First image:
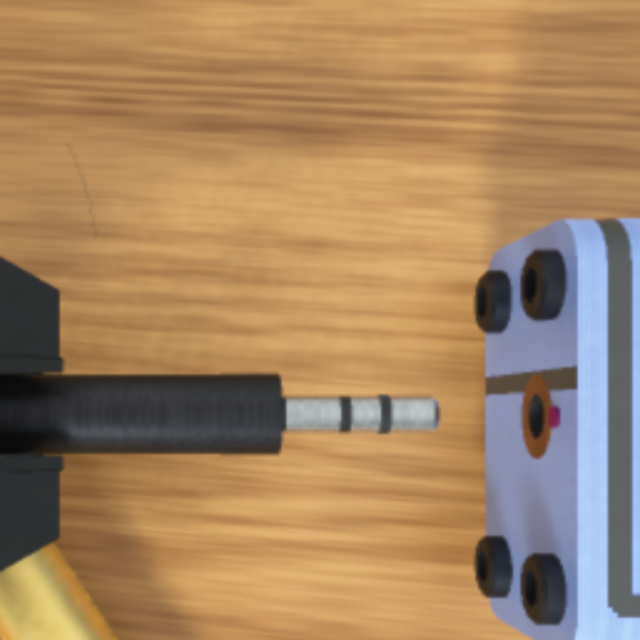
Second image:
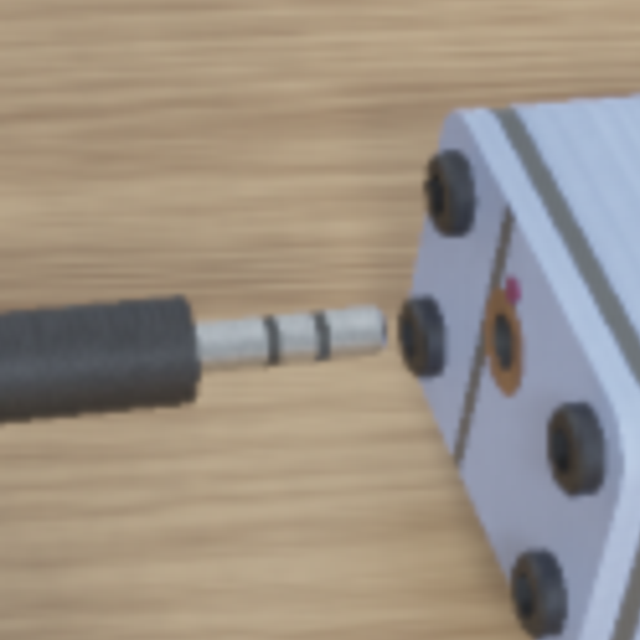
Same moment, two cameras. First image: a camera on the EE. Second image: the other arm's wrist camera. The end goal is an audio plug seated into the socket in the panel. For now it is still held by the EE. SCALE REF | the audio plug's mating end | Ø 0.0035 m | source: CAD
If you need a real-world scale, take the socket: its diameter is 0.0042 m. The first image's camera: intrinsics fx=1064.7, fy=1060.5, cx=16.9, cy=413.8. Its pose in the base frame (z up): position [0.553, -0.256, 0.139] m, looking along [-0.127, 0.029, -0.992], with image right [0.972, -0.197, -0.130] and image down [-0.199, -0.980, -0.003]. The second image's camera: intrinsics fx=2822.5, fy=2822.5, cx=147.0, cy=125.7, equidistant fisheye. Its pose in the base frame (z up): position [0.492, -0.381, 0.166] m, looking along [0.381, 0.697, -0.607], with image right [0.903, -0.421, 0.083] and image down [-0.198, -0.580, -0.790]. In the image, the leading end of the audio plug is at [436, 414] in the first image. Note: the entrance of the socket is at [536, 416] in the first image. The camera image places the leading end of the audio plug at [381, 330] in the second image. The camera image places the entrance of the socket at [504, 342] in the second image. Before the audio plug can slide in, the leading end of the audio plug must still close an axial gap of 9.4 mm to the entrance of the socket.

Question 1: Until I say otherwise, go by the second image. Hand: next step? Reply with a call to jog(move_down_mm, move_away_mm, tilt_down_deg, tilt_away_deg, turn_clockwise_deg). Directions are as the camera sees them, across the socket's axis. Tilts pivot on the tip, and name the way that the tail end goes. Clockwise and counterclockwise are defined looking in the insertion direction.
jog(1.7, 1.3, 0, 0, 0)
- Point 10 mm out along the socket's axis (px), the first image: [423, 416]
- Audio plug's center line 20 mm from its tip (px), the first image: [212, 414]
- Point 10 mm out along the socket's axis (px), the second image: [369, 356]
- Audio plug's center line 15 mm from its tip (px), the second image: [171, 351]
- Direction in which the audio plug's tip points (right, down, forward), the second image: [0.97, -0.08, 0.23]
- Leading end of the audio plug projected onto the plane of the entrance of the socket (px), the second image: [508, 316]
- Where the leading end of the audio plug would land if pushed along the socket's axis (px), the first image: [545, 414]
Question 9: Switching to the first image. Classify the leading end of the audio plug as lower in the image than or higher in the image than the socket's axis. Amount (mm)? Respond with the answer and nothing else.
0.2 mm higher
